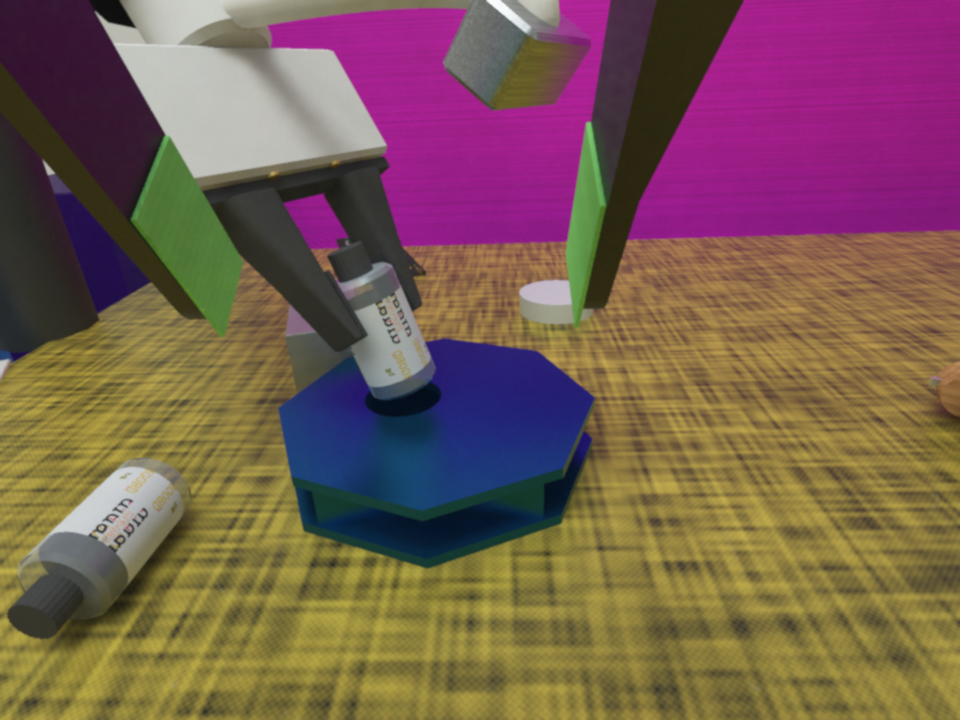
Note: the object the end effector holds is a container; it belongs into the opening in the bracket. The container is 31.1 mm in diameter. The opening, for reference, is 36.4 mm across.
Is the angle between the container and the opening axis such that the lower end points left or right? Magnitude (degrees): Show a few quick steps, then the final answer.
Lower end at x=405, y=384
50 mm back along its center line: x=360, y=284
If it were straight, that would be at x=394, y=280
The difference has a component of 34.5 px left
At about 2.38 px/mm, that's 34.5 / 2.38 = 14.5 mm
Its back end leans asin(14.5 / 50) = 17° that way, so its lower end points right
Answer: Right, 17 deg
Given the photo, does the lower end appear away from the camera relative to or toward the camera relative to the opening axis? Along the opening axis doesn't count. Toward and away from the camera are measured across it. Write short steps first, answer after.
Lower end at x=405, y=384, opening at x=403, y=396
Gap along the axis ≈ 9.5 mm
Pushed straight in, it lands at x=407, y=401
Its miss has a component of 5.8 px toward the camera
Scale that way ≈ 1.04 px/mm
Offset = 5.8 / 1.04 = 5.6 mm
Answer: Toward
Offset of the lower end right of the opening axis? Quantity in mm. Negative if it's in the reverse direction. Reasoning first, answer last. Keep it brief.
Lower end at x=405, y=384, opening at x=403, y=396
Gap along the axis ≈ 9.5 mm
Pushed straight in, it lands at x=407, y=401
Its miss has a component of 3.8 px right
Scale that way ≈ 2.14 px/mm
Offset = 3.8 / 2.14 = 1.8 mm
Answer: 1.8
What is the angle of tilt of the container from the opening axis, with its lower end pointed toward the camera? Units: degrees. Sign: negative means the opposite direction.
6
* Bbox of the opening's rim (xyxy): [364, 378, 441, 416]
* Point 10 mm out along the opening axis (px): x=401, y=378
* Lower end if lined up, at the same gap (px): x=401, y=379
